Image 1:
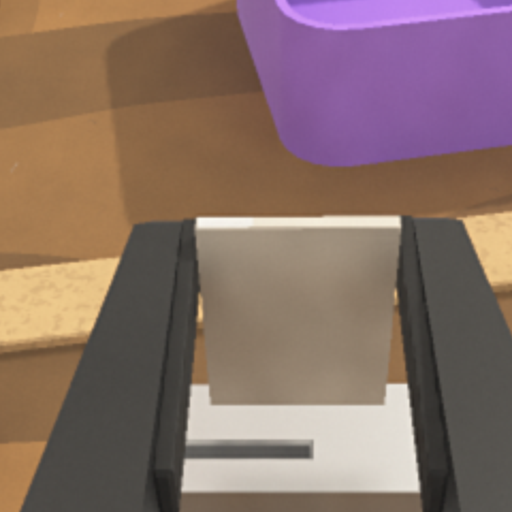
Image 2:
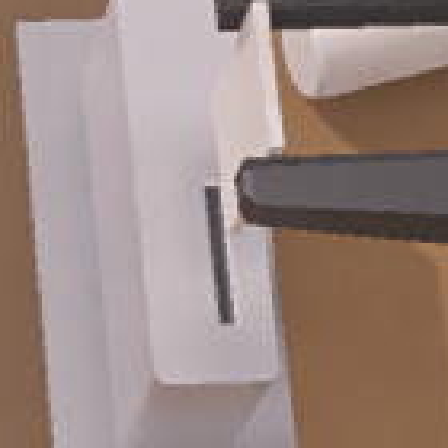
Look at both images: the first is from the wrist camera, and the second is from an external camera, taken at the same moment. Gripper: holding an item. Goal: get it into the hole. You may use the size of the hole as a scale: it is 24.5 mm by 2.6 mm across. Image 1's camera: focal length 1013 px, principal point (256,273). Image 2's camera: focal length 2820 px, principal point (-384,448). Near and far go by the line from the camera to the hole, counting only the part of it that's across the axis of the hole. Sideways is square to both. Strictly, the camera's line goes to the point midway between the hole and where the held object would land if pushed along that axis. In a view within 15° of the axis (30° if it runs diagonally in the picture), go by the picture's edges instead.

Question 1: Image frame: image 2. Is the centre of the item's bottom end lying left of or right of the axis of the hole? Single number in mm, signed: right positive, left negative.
-5.2

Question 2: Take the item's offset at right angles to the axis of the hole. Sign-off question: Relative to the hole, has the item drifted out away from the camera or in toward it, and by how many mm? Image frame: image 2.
Out away from the camera, 9.0 mm

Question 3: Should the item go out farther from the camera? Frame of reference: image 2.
No

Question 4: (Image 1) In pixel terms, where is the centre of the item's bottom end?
(297,400)

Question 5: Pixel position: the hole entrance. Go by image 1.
(226,449)

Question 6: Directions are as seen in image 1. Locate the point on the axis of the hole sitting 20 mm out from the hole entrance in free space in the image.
(218,355)

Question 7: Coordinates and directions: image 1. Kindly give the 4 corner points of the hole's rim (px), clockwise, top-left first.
(143,442), (309,442), (310,456), (141,456)

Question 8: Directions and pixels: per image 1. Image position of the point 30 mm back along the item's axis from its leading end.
(297,234)

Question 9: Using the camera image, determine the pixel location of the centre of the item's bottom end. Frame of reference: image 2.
(225,166)

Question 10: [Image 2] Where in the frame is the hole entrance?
(220,253)

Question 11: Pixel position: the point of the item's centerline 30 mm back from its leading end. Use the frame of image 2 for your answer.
(265,79)

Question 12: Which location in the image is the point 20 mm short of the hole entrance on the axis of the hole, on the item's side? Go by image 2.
(246,202)

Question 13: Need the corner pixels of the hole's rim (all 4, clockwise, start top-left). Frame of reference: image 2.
(204,184), (220,183), (236,323), (220,324)

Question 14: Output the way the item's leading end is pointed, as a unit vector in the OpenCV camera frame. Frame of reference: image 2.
[0.00, 0.34, 0.94]

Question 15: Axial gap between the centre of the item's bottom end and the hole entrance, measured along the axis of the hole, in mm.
10.6 mm

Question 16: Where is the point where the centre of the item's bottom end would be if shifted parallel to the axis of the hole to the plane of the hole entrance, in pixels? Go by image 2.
(212,194)

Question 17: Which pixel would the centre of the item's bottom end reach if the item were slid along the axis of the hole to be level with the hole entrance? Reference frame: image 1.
(297,448)

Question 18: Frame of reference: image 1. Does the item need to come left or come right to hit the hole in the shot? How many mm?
Left, 10.4 mm

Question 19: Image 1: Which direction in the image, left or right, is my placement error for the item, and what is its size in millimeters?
Right, 10.4 mm
